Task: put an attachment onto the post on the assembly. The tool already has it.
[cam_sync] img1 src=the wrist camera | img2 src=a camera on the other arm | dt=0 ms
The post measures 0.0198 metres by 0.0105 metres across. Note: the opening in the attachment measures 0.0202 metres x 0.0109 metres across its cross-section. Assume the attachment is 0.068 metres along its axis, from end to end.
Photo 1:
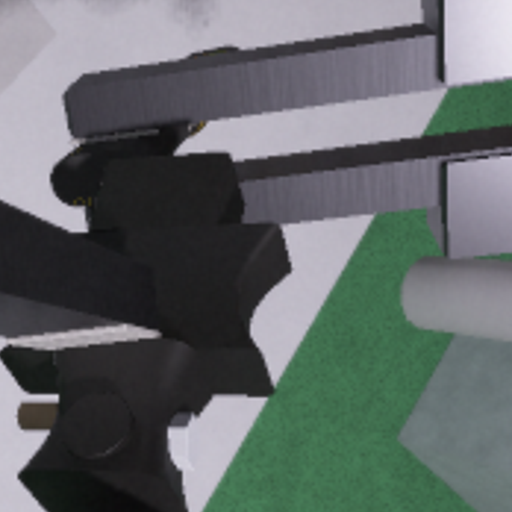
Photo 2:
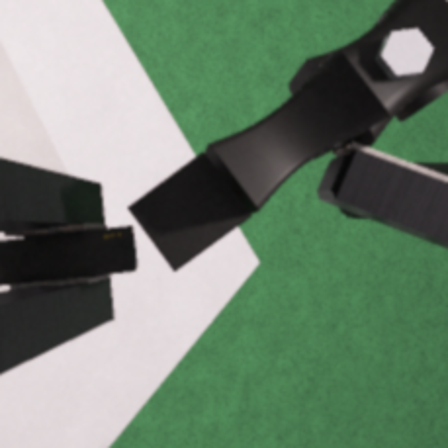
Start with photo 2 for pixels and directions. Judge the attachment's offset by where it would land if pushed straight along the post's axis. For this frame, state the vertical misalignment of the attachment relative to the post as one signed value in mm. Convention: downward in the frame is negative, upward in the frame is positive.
+1.0 mm

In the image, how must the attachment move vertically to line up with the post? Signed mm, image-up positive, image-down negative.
-1.0 mm

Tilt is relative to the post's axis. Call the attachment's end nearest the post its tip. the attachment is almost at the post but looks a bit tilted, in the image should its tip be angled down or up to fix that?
its tip should be angled up.

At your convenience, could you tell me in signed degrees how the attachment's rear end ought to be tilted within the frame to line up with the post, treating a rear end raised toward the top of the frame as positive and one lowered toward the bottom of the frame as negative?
-30.0°

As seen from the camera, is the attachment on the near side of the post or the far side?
near

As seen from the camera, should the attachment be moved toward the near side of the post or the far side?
far

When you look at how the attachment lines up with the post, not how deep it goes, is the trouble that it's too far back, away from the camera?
No

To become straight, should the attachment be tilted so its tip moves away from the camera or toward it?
It should be tilted so its tip moves away from the camera.

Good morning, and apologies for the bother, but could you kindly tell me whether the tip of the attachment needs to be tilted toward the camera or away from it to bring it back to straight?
Away

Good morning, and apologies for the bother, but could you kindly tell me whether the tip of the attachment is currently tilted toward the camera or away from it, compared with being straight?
Toward
